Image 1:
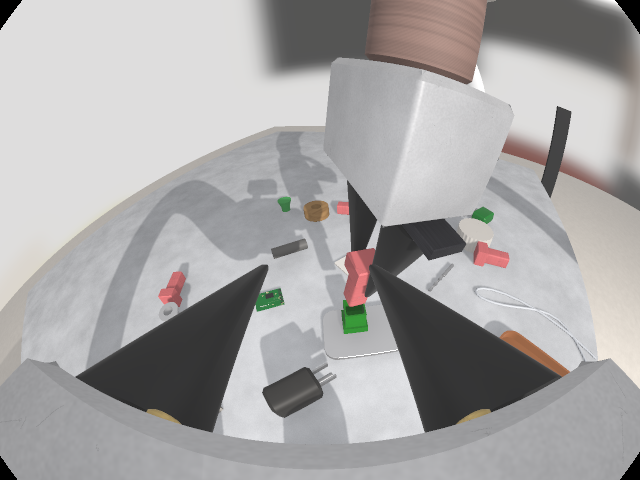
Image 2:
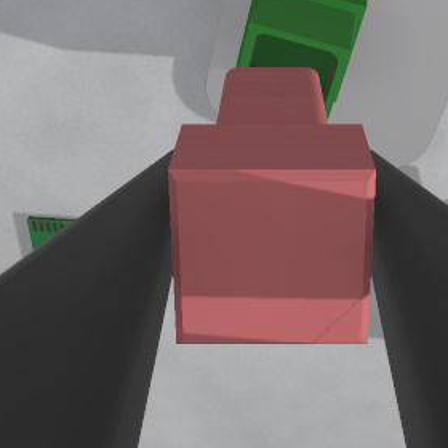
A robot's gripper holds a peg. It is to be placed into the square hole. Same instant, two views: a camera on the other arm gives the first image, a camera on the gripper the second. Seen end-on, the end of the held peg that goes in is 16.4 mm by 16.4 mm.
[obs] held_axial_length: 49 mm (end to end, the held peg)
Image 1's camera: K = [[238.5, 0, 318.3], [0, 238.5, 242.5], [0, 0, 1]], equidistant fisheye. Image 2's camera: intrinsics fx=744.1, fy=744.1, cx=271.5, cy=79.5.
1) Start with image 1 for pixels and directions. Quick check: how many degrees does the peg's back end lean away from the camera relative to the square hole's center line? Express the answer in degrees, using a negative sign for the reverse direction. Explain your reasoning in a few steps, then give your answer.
Tip at [354, 297]
30 mm back along its center line: [361, 276]
If it were straight, that would be at [354, 273]
The difference has a component of 2.0 px closer to the camera
At about 0.93 px/mm, that's 2.0 / 0.93 = 2.2 mm
Its back end leans asin(2.2 / 30) = 4° that way, so its tip points farther from the camera
Answer: -4
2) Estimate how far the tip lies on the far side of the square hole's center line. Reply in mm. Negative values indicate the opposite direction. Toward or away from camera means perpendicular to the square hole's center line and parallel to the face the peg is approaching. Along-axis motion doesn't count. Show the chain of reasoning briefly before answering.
Image 1: tip at [354, 297], square hole at [354, 307]
Image 2: tip at [272, 111], square hole at [287, 80]
Let g be the gap along the axis, d the offset away from image 1's camera, and s the offset to the right in image 1
s ≈ -0.1 mm
In image 1 it looks 8.6 mm out along the axis: 0.58 g + 0.81 d = 8.6
In image 2 it looks -1.2 mm across the axis (right is positive): -0.99 d + 0.16 s = -1.2
Solving: g = 13.2 mm, d = 1.2 mm
Answer: 1.2
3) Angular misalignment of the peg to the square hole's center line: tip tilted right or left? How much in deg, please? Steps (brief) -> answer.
Tip at [354, 297]
30 mm back along its center line: [361, 276]
If it were straight, that would be at [354, 273]
The difference has a component of 7.1 px right
At about 1.28 px/mm, that's 7.1 / 1.28 = 5.5 mm
Its back end leans asin(5.5 / 30) = 11° that way, so its tip points left
Answer: 11° left
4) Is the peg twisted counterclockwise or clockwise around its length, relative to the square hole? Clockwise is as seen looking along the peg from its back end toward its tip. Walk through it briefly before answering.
Across its tip, its midline runs from [345, 299] to [362, 295]
Matched to the square hole, that would run from [345, 297] to [363, 297]
So it's rolled about 14° counterclockwise
Answer: counterclockwise
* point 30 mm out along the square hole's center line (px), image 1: [354, 285]
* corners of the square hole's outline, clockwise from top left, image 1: [344, 301], [362, 299], [365, 313], [346, 315]
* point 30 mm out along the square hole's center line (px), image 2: [263, 167]
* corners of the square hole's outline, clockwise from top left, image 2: [255, 30], [341, 55], [317, 128], [236, 105]
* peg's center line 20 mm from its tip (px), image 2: [272, 159]
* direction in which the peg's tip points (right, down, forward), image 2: [0.00, -0.32, 0.95]
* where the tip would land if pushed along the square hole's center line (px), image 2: [281, 78]
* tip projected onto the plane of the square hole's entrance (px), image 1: [354, 306]
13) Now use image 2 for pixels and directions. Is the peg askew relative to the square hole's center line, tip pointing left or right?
left
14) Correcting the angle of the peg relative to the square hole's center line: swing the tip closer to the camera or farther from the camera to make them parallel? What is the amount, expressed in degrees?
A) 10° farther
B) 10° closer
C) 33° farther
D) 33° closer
B
